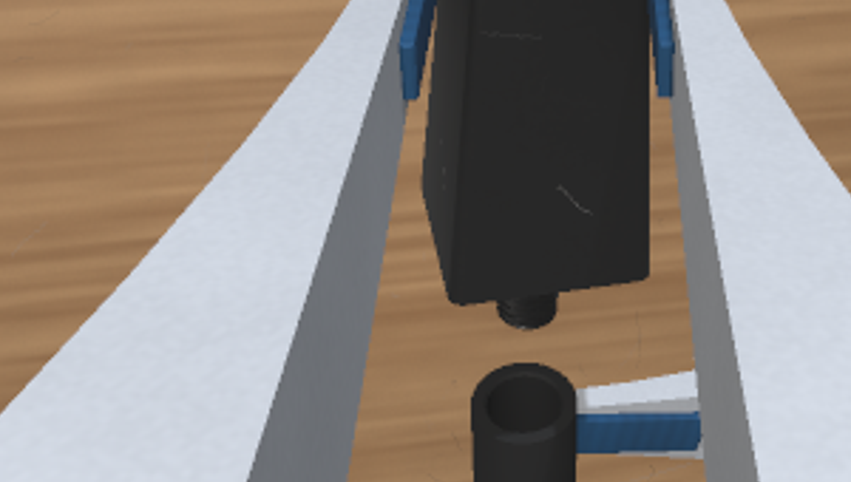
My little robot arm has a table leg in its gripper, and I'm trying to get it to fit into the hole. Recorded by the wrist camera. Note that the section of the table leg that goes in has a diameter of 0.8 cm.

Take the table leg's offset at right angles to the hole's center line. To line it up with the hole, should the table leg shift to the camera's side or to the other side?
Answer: the camera's side
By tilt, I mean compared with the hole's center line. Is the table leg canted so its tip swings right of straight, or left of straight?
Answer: Left
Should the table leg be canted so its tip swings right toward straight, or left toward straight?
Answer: Right
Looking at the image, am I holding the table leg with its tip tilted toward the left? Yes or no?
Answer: Yes
